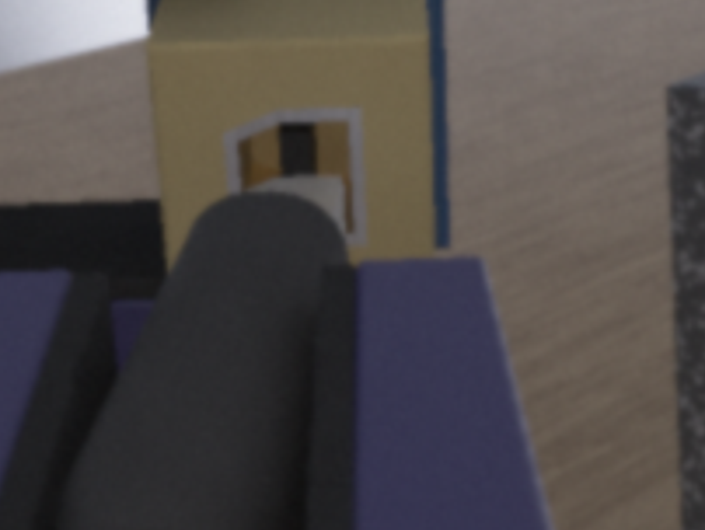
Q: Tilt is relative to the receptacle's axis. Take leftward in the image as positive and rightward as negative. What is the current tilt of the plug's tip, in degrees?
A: -4°

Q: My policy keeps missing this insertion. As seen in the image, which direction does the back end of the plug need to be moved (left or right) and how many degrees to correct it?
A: Right, 4 degrees

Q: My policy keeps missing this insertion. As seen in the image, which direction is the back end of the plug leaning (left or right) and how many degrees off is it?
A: Left, 4 degrees

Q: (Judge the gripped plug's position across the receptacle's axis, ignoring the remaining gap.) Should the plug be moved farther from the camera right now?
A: No

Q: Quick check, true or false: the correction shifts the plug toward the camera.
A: True

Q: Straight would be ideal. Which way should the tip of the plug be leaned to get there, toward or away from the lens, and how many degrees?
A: Toward the lens, 3°

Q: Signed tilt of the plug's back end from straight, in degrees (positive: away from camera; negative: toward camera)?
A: -3°
